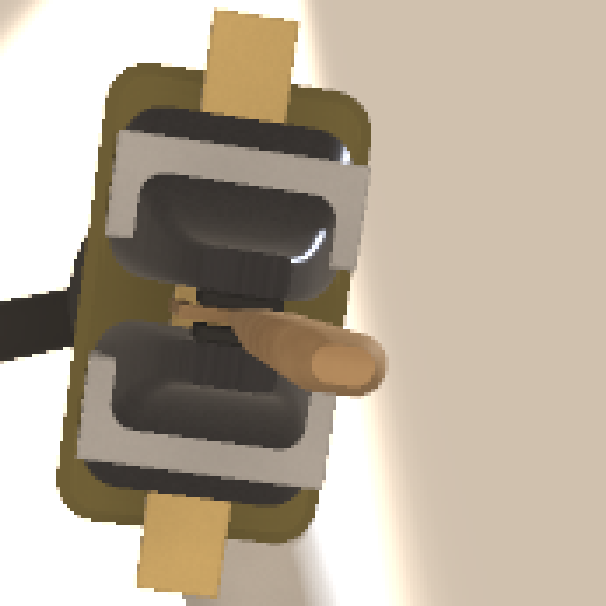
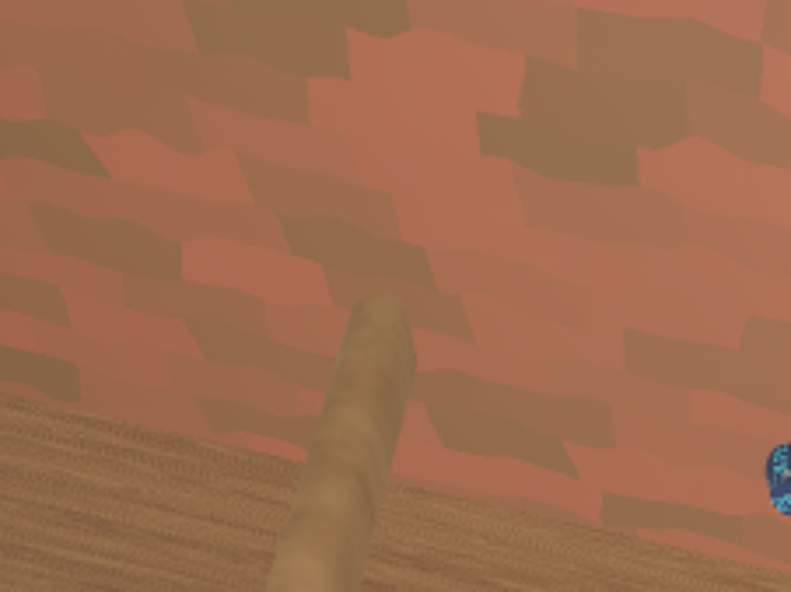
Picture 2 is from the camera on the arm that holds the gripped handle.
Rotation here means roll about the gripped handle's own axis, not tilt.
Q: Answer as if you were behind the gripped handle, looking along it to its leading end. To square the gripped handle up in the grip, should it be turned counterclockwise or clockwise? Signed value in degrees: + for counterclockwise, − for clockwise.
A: 0
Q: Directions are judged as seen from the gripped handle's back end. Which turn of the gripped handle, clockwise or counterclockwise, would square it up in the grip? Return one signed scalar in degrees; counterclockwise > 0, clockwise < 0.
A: 0
